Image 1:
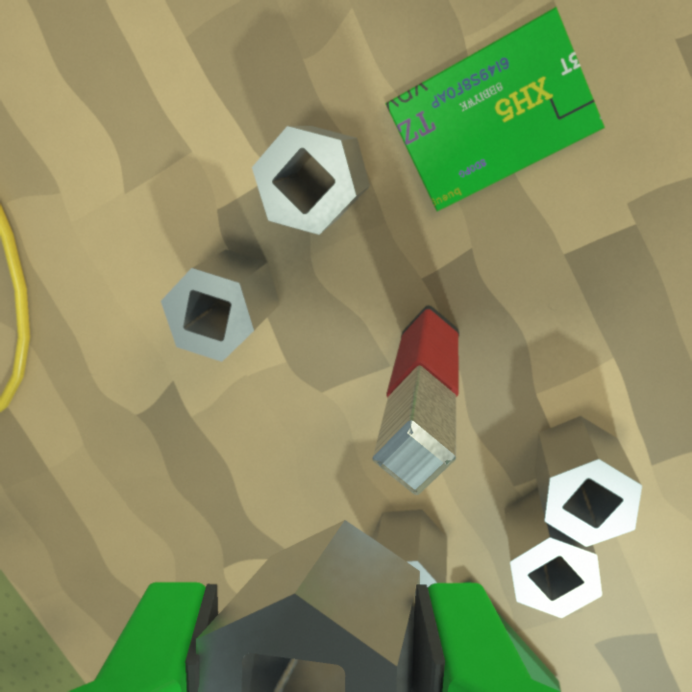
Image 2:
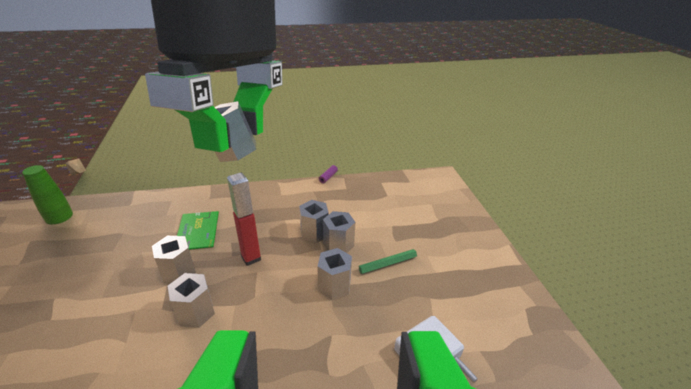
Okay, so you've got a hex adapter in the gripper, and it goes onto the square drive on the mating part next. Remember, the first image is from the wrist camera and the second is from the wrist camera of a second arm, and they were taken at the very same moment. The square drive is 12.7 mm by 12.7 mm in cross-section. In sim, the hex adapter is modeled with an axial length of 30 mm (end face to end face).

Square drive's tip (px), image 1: (413, 463)
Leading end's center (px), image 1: (343, 605)
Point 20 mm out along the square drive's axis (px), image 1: (405, 519)
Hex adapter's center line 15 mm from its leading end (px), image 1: (321, 649)
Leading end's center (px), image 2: (238, 151)
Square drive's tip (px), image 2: (237, 176)
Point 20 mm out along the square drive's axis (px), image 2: (233, 154)
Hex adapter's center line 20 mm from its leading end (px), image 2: (226, 125)
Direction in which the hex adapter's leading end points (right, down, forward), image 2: [0.26, 0.80, 0.54]
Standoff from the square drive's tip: 29.4 mm
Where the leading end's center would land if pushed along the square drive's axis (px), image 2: (244, 186)
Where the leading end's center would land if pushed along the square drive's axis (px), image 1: (366, 508)
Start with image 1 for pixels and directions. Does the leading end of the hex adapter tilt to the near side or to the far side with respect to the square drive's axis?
Far side
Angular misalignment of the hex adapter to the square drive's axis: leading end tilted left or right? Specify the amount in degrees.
5.1° right
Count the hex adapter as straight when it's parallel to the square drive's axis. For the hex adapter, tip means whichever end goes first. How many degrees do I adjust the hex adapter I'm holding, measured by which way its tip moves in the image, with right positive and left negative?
-5.1°
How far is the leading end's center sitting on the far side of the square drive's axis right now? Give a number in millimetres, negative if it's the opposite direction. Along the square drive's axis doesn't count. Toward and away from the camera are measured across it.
12.8
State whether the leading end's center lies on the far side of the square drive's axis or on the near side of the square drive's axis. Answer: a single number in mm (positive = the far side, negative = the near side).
12.8
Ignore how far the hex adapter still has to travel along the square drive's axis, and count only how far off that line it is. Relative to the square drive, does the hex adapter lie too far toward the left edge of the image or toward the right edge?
It lies too far toward the left edge.
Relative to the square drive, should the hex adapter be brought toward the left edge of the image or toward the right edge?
It should be brought toward the right edge.
